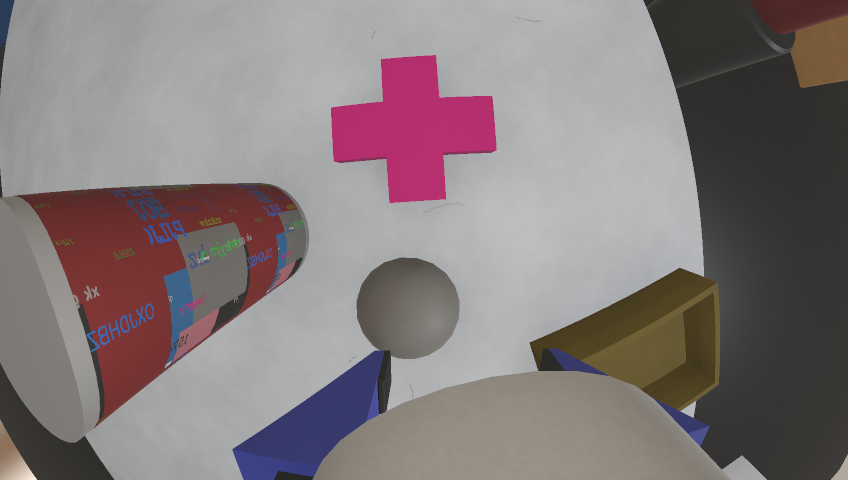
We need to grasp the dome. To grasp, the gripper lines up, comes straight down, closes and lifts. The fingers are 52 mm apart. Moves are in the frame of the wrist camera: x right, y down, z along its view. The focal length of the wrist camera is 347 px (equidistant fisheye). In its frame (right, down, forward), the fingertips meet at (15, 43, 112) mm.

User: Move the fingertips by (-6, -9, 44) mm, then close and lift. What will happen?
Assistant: A finger hits the dome on the way in.

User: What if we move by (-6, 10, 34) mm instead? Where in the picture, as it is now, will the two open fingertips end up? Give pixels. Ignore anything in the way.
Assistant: (384, 359) and (501, 359)

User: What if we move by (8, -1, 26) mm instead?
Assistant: (415, 341) and (538, 339)

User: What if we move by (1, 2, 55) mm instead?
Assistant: (403, 330) and (507, 330)
